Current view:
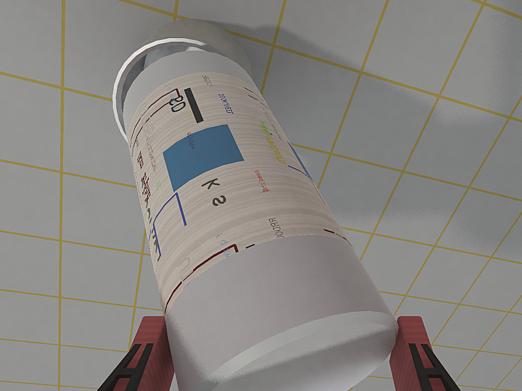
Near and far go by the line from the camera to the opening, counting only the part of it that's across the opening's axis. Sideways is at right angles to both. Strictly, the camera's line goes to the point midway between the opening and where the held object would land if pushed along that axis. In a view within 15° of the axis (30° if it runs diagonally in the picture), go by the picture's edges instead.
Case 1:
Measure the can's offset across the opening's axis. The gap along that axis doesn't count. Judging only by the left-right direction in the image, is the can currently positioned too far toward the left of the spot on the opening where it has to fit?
No
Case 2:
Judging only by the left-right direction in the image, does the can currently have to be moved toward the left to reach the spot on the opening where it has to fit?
Yes
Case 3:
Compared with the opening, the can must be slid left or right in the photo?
Left
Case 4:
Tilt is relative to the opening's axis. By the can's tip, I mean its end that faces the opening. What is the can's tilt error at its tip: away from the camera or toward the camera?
The tip is off by 8° toward the camera.
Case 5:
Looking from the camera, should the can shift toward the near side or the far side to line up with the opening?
Far side
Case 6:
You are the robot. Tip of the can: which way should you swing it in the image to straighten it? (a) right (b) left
a
